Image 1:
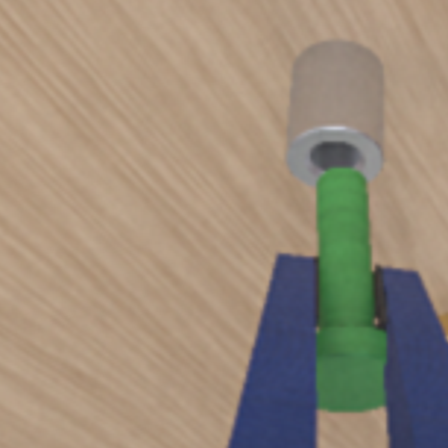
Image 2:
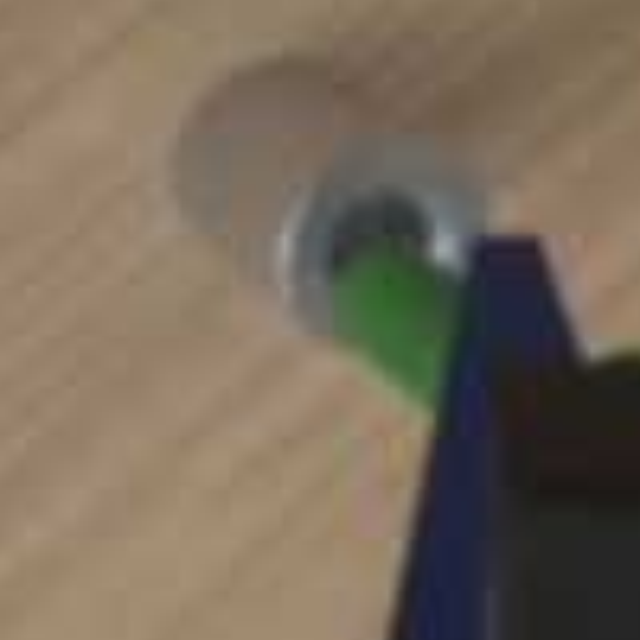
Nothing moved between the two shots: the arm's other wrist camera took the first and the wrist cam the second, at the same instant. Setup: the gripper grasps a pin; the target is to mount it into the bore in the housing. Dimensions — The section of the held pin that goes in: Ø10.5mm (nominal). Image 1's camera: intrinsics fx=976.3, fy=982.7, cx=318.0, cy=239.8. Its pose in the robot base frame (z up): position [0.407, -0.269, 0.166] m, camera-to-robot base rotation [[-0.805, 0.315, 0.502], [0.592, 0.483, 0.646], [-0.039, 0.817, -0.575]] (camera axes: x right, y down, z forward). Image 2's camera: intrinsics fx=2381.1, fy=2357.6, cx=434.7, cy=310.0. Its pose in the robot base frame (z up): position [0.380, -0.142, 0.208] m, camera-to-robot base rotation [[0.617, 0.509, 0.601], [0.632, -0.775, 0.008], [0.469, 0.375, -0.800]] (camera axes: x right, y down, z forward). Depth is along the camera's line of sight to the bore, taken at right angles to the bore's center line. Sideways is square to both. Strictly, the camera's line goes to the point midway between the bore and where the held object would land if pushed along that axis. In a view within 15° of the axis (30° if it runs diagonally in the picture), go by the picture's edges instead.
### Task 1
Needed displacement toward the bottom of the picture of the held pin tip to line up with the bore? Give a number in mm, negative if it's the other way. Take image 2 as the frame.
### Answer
-3.3
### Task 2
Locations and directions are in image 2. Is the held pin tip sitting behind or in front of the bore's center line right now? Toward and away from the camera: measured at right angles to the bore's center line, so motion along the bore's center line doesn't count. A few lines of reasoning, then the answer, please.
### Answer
Image 2: tip at (386, 296), bore at (388, 251)
Image 1: tip at (342, 184), bore at (334, 161)
Let g be the gap along the axis, d the offset away from image 2's camera, and s the offset downward in image 2
s ≈ 3.3 mm
In image 2 it looks 2.3 mm out along the axis: 0.58 g + 0.82 d - 0.01 s = 2.3
In image 1 it looks 1.7 mm across the axis (right is positive): -0.79 d - 0.61 s = 1.7
Solving: g = 10.7 mm, d = -4.7 mm
Answer: In front
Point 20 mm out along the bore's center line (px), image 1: (331, 237)
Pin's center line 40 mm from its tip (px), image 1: (348, 355)
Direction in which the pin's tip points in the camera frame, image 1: [-0.01, -0.80, 0.60]
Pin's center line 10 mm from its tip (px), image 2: (436, 337)
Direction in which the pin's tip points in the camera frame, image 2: [-0.43, -0.34, 0.84]
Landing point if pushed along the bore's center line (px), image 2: (332, 253)
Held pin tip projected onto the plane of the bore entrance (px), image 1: (343, 144)
